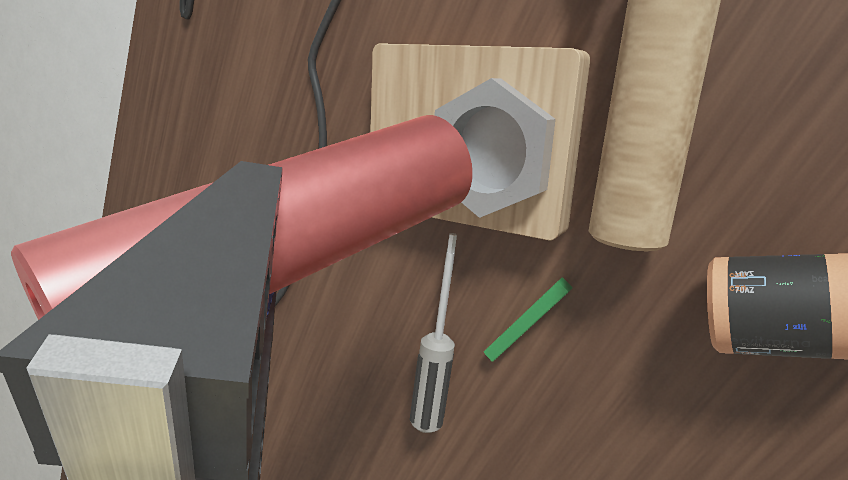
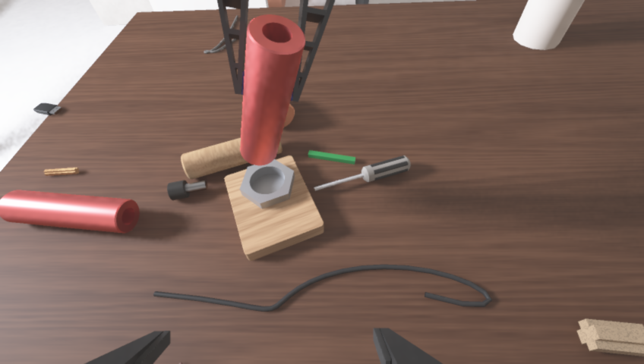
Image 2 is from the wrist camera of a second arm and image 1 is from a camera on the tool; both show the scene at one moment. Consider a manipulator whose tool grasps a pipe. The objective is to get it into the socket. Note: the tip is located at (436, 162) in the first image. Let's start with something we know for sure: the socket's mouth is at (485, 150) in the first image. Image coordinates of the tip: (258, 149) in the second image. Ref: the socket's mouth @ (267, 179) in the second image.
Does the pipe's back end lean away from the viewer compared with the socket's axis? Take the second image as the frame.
no

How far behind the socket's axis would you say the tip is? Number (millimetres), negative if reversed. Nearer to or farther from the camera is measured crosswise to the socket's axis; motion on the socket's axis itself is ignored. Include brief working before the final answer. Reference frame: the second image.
The second image: tip at (258, 149), socket at (267, 179)
The first image: tip at (436, 162), socket at (485, 150)
Let g be the gap along the axis, d the offset away from the second image's camera, and s the offset to the right in the second image
s ≈ 0.3 mm
In the second image it looks 30.2 mm out along the axis: 0.63 g + 0.78 d = 30.2
In the first image it looks 18.4 mm out along the axis: 0.42 g - 0.85 d + 0.31 s = 18.4
Solving: g = 46.3 mm, d = 1.3 mm
So: 1.3

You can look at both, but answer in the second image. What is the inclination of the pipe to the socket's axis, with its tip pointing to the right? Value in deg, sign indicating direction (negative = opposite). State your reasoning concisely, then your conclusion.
Tip at (258, 149)
50 mm back along its center line: (263, 117)
If it were straight, that would be at (247, 109)
The difference has a component of 13.7 px to the right
At about 1.21 px/mm, that's 13.7 / 1.21 = 11.3 mm
Its back end leans asin(11.3 / 50) = 13° that way, so its tip points to the left
So: -13
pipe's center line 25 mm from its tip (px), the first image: (386, 182)
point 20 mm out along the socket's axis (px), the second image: (263, 168)
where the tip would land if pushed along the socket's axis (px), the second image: (267, 178)
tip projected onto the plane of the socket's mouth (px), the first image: (488, 151)

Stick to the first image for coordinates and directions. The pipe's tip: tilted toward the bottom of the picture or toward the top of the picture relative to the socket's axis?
up

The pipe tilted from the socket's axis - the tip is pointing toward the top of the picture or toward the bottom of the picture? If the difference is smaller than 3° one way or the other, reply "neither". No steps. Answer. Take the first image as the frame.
up
